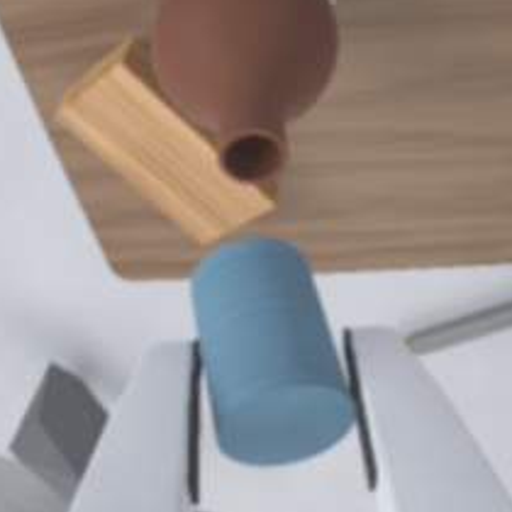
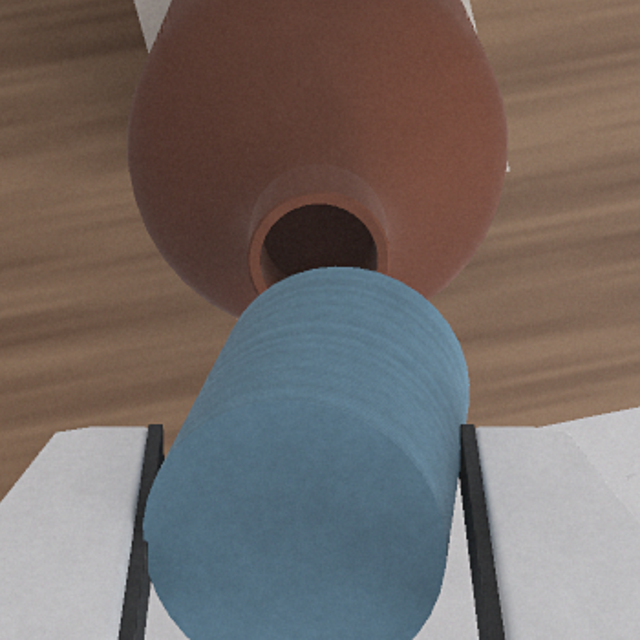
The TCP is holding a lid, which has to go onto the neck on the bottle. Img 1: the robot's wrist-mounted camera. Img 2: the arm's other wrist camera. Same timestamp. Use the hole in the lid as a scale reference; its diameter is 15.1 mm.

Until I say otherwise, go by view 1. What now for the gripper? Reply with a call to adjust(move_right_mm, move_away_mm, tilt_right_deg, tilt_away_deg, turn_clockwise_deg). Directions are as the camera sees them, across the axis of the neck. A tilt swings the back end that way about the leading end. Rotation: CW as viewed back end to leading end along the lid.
adjust(1.8, 0.0, -8, 0, 0)
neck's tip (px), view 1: (252, 158)
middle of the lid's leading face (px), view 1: (250, 281)
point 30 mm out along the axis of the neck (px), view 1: (261, 275)
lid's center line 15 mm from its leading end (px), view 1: (268, 356)
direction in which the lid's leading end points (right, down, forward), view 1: [-0.20, -0.65, 0.73]
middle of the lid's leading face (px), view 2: (344, 385)
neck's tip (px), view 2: (318, 260)
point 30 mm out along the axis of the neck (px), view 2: (320, 378)
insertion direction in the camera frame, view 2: [0.00, -0.22, 0.98]
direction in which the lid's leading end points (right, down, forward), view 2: [0.13, -0.21, 0.97]
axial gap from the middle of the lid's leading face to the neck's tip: 31 mm
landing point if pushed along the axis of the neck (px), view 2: (338, 261)
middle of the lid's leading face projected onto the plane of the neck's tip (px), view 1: (243, 158)
